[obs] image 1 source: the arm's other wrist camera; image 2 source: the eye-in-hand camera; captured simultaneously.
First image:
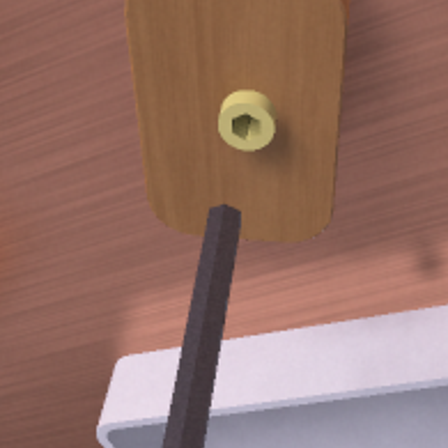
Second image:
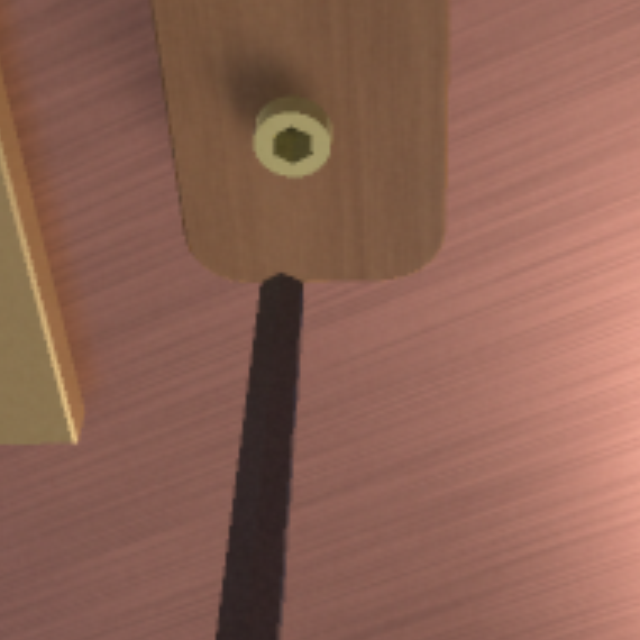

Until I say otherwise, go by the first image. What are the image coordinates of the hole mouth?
(246, 127)
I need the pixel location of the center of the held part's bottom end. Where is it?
(225, 214)
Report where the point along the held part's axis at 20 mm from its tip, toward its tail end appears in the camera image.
(204, 333)
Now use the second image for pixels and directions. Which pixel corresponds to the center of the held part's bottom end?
(282, 291)
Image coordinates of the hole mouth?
(292, 145)
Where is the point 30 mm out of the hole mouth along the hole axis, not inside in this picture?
(279, 308)
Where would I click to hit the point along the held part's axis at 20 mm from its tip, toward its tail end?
(271, 403)
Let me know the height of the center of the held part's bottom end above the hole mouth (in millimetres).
24.3 mm
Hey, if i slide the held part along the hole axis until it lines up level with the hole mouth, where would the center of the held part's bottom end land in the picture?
(292, 162)
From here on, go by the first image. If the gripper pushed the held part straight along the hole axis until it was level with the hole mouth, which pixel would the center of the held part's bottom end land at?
(246, 114)
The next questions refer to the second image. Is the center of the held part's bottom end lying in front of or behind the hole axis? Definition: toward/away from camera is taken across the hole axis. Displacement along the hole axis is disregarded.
Behind
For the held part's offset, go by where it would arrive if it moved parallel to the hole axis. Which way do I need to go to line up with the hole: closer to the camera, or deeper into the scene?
Closer to the camera.
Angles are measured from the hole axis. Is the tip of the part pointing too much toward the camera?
No
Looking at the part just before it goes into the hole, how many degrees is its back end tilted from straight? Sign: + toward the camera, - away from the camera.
+8.7°
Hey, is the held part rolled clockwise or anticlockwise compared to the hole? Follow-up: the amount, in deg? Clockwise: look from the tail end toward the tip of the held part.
Clockwise, 0.4 deg
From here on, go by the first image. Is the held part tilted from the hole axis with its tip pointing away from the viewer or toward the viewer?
Toward
